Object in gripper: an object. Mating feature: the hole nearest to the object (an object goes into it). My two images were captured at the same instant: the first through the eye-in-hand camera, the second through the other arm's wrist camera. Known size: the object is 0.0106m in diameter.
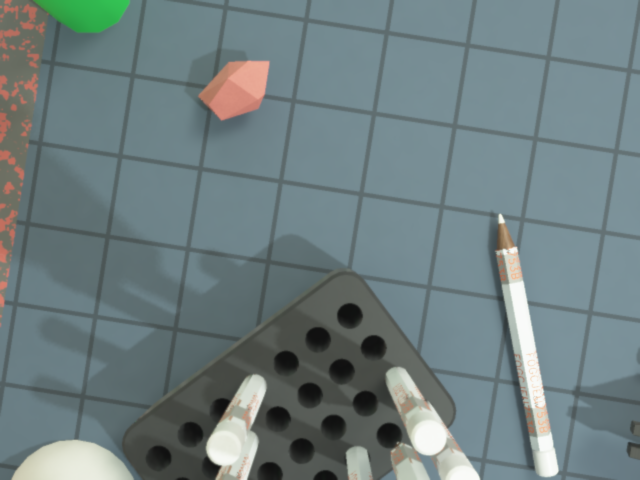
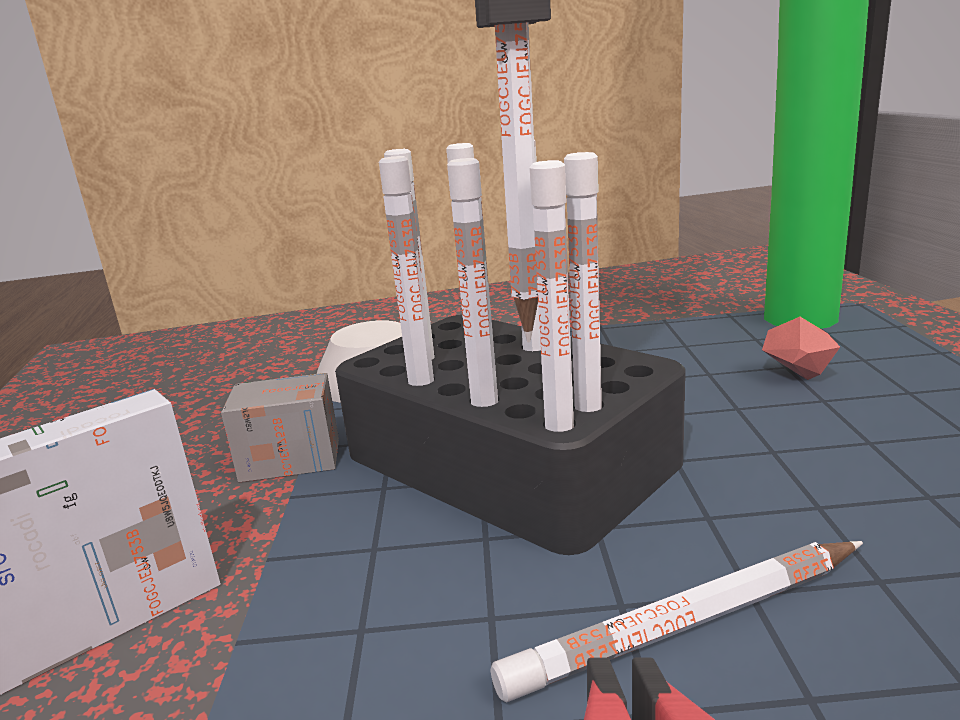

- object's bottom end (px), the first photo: [398, 443]
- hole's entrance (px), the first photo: [389, 435]
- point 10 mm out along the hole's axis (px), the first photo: [391, 442]
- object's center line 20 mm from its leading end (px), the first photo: [404, 459]
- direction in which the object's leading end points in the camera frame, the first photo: [0.00, 0.00, 1.00]
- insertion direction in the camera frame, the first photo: [0.01, -0.01, 1.00]
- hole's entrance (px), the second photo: [520, 411]
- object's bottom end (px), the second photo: [528, 341]
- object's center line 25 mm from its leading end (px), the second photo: [525, 272]
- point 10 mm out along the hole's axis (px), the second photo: [518, 386]
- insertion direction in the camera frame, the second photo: [0.08, 0.92, 0.38]
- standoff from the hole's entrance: 26.6 mm
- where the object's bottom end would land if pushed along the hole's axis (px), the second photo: [533, 410]
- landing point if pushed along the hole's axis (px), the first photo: [391, 425]
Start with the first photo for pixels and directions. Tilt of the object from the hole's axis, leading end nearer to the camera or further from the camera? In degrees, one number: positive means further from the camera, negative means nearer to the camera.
0
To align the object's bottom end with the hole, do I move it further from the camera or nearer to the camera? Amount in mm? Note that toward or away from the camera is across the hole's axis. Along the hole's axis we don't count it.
3.9 mm further
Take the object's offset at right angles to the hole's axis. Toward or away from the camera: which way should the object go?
Away from the camera
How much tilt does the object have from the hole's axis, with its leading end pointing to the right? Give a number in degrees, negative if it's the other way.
0
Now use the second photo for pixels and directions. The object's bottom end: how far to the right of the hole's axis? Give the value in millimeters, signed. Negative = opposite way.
+4.6
